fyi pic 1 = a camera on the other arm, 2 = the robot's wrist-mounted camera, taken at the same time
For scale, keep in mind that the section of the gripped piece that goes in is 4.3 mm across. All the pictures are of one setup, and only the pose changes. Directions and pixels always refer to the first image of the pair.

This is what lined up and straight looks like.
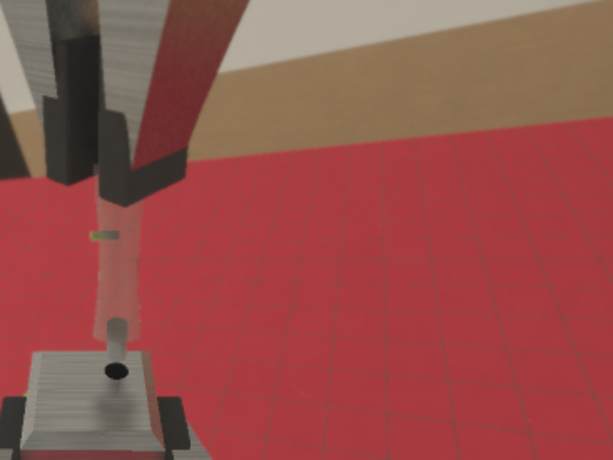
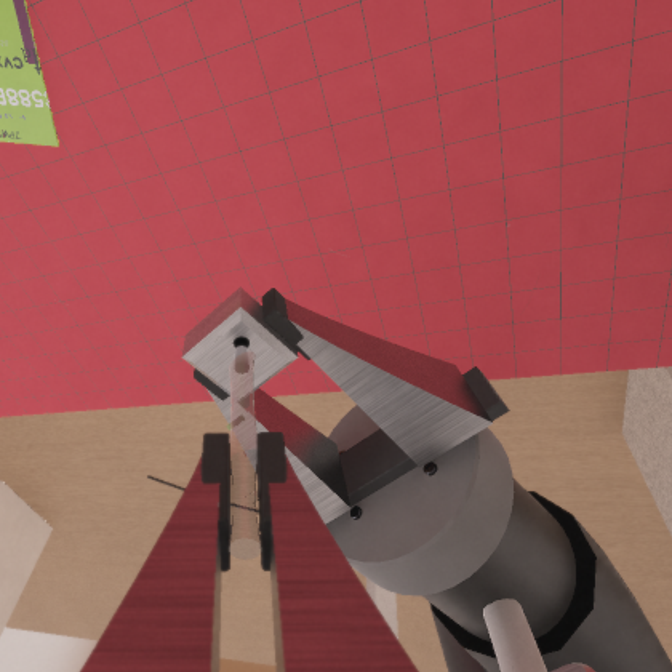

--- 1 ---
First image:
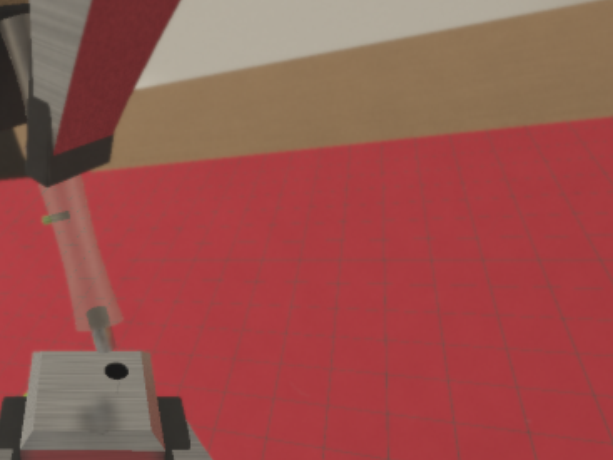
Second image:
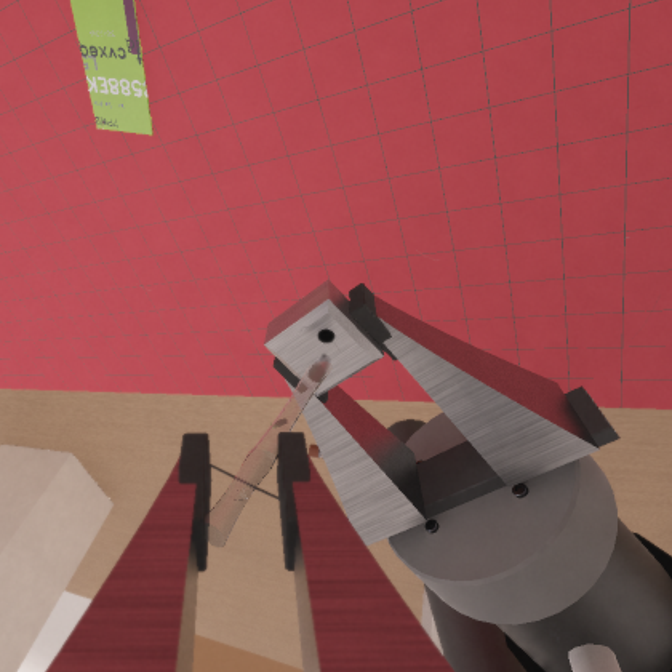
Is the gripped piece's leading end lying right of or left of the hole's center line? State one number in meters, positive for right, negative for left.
-0.0021
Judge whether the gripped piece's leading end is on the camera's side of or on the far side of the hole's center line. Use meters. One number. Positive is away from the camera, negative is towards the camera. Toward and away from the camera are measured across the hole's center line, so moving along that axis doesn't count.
-0.0023
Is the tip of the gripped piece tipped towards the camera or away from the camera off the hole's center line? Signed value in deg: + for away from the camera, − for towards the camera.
-13
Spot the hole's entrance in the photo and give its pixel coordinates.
(116, 370)
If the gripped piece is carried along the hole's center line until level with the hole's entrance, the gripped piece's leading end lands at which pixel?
(106, 378)

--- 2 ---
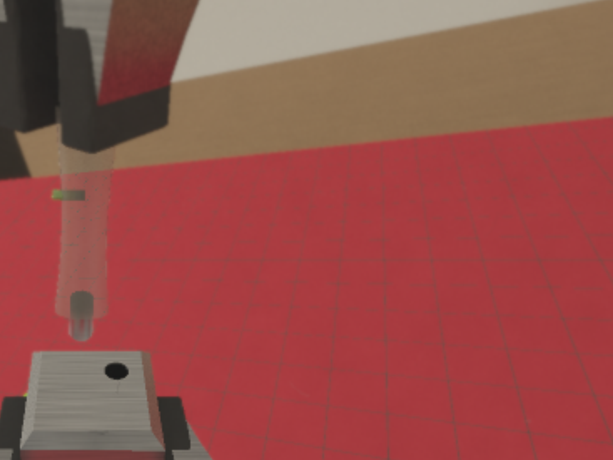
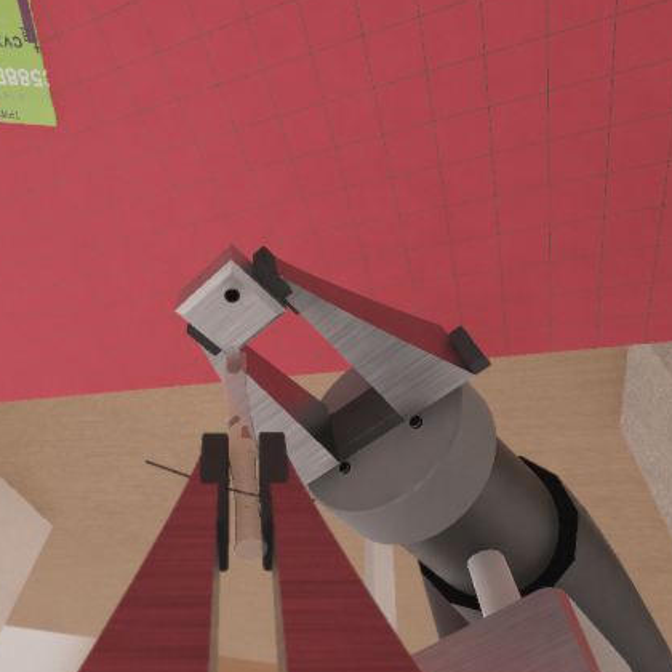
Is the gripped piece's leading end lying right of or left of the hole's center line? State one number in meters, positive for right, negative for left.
-0.0072
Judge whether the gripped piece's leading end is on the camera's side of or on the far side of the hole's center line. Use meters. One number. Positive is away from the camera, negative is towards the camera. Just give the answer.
-0.0077
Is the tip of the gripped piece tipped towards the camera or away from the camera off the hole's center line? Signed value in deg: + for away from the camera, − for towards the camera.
3
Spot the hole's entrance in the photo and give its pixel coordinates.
(116, 370)
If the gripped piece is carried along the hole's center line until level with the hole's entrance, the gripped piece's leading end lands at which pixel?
(82, 397)
